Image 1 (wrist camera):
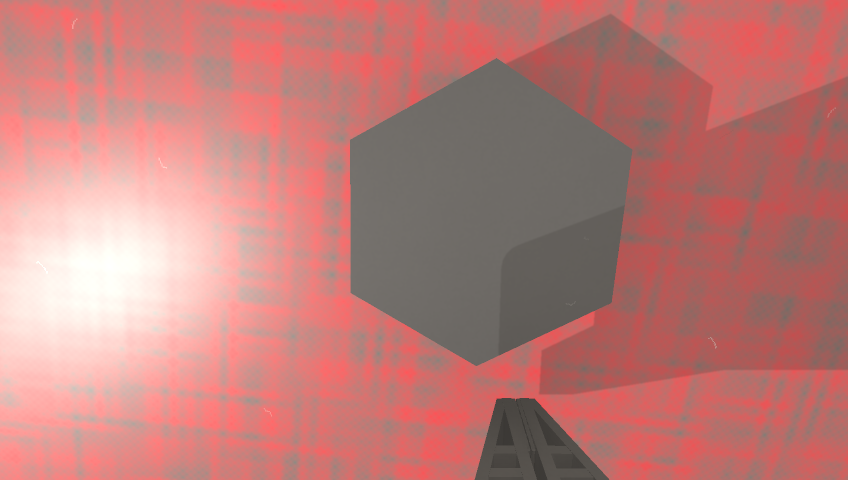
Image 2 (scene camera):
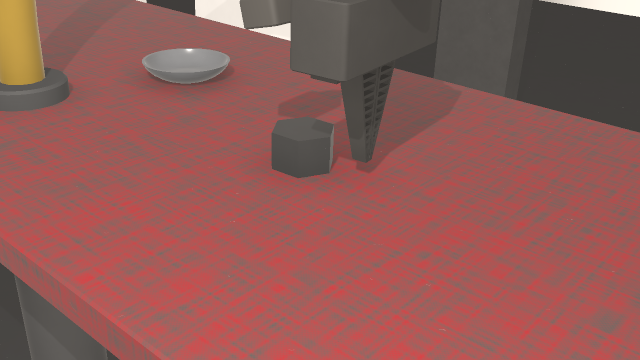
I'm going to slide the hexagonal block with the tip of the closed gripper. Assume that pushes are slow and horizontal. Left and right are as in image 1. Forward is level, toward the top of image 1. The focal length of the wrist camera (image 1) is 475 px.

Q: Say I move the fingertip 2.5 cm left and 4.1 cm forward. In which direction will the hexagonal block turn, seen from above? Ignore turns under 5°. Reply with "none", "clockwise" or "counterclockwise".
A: clockwise
